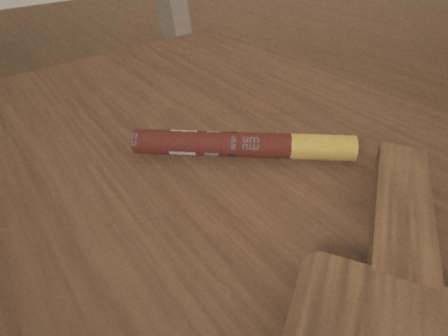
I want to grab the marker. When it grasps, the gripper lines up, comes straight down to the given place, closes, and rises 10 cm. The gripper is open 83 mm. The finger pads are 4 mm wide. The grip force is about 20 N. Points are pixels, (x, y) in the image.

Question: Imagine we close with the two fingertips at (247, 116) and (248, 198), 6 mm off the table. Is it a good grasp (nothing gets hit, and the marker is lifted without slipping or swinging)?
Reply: Yes.
